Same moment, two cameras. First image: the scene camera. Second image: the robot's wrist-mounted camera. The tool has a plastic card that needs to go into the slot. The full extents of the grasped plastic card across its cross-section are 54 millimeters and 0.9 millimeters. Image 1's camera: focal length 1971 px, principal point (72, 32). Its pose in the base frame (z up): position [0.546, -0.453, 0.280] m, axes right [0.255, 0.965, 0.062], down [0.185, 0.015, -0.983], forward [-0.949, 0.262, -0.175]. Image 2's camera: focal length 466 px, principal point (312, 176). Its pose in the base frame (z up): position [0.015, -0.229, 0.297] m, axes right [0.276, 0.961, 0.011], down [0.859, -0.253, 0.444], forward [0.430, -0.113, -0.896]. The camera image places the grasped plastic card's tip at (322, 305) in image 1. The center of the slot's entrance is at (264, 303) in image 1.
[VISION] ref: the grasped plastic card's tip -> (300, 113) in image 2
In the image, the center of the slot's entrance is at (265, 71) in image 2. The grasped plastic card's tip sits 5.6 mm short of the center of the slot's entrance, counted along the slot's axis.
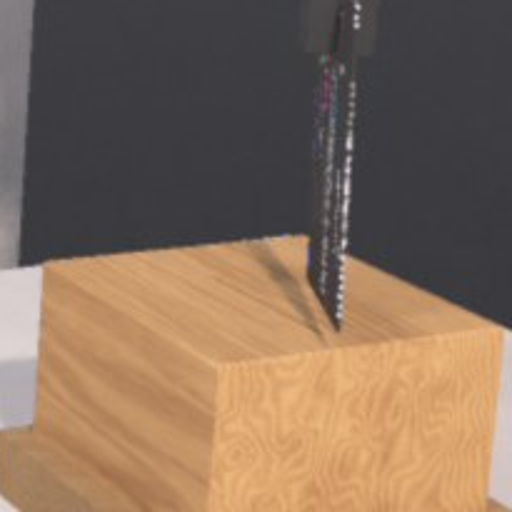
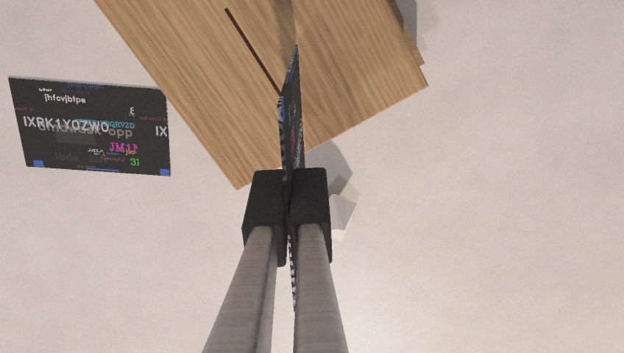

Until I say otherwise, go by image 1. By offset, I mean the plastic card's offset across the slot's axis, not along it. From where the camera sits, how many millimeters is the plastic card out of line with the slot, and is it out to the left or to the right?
15.6 mm, to the right
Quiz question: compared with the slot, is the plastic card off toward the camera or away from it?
Toward it
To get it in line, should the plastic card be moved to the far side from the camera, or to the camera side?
To the far side from the camera, 14.1 mm.
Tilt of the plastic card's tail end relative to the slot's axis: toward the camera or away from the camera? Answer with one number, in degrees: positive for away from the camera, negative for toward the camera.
2
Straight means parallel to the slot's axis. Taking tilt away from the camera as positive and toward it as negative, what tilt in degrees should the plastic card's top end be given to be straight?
-2°
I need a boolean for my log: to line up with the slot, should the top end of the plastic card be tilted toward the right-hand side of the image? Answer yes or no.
yes
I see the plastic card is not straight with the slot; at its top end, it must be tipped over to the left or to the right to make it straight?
It must be tipped to the right.
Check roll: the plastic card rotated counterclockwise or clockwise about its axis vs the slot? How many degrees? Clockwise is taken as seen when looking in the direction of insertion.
clockwise, 28 degrees
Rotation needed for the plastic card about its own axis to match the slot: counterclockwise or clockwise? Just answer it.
counterclockwise
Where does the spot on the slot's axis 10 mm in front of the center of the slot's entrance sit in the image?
(267, 269)
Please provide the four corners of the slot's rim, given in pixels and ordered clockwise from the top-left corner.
(210, 276), (214, 276), (323, 333), (318, 333)
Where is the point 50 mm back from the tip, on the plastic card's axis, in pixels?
(332, 122)
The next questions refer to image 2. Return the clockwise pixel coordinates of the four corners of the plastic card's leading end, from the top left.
(295, 48), (298, 48), (305, 172), (303, 172)
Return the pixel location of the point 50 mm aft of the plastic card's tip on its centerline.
(295, 160)
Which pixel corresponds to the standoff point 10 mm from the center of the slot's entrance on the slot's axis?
(263, 77)
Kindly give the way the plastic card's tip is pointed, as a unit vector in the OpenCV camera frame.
[0.01, -0.41, 0.91]
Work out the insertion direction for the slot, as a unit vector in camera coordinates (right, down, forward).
[-0.01, -0.44, 0.90]
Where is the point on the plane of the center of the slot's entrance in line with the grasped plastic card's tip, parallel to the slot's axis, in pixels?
(301, 109)
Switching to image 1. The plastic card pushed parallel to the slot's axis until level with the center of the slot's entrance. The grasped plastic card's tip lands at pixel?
(320, 325)
